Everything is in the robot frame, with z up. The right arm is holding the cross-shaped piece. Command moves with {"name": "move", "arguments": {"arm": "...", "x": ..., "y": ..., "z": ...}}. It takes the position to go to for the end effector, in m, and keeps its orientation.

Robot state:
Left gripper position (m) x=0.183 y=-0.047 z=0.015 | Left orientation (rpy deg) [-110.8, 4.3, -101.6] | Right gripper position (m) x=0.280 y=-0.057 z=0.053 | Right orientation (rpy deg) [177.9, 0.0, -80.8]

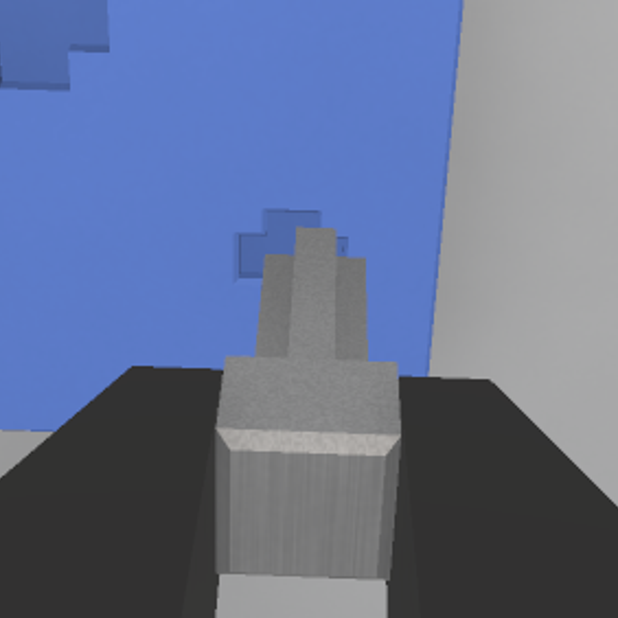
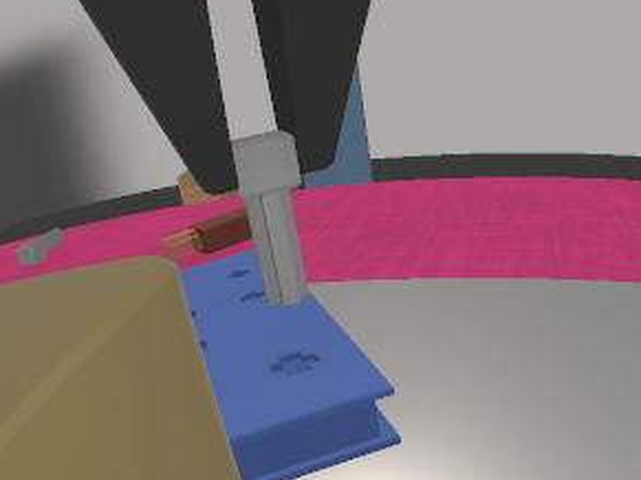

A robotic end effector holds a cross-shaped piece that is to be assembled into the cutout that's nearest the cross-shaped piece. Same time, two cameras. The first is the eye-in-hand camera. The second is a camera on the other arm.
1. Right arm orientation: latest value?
[177.9, 0.0, -80.8]
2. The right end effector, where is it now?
x=0.280 y=-0.057 z=0.053
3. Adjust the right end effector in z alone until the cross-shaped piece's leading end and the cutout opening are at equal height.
{"name": "move", "arguments": {"arm": "right", "x": 0.280, "y": -0.057, "z": 0.041}}
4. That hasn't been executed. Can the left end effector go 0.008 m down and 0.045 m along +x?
{"name": "move", "arguments": {"arm": "left", "x": 0.228, "y": -0.047, "z": 0.007}}
